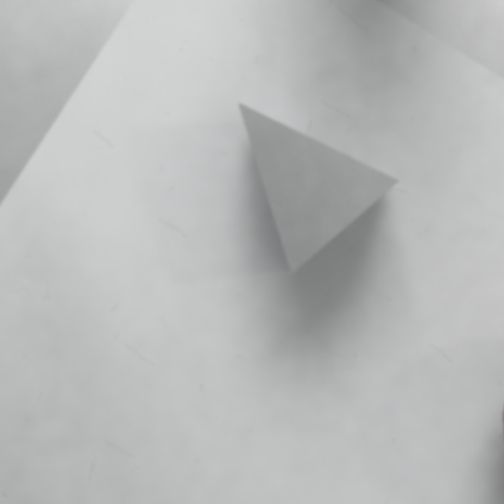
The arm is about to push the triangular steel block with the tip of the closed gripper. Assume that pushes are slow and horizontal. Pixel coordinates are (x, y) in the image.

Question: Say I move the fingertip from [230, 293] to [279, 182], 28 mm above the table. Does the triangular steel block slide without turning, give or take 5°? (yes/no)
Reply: no
